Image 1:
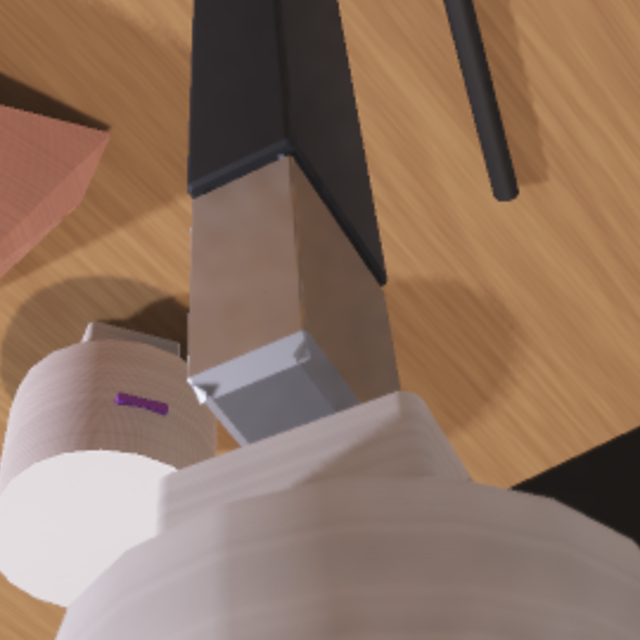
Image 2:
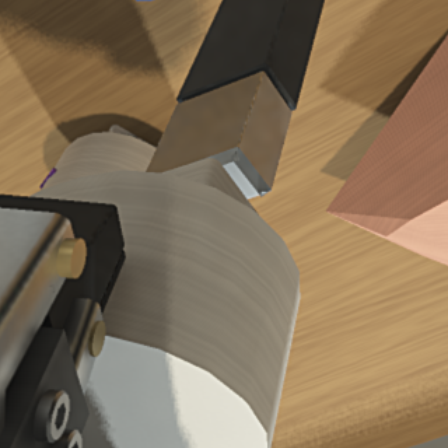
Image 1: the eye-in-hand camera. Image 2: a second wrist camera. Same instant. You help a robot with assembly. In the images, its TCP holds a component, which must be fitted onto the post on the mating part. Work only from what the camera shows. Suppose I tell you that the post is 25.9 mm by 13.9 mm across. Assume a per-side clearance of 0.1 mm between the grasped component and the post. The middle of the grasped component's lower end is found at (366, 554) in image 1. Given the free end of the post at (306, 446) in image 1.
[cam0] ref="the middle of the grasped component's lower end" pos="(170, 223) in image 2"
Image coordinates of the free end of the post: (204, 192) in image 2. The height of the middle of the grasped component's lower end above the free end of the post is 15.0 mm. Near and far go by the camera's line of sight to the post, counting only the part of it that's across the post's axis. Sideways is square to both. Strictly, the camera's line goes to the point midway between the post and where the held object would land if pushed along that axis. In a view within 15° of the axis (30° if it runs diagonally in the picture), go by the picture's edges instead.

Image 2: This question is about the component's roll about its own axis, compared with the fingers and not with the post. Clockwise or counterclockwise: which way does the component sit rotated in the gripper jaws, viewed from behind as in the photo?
Counterclockwise

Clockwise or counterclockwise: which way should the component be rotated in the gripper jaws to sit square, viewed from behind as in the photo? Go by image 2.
Clockwise
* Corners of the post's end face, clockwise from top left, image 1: (193, 396), (304, 350), (412, 494), (308, 532)
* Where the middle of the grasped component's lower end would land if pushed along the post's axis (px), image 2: (189, 175)
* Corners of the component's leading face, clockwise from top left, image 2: (56, 205), (215, 154), (279, 241), (131, 283)
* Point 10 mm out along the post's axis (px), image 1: (313, 528)
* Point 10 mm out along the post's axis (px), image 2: (192, 223)
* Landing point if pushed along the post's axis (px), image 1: (351, 427)

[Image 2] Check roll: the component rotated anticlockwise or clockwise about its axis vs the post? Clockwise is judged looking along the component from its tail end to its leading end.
Clockwise

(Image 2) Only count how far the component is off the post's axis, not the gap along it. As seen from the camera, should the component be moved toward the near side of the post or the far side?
far

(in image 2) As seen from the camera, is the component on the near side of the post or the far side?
near
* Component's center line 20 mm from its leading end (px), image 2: (140, 298)
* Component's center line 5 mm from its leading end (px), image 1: (372, 603)
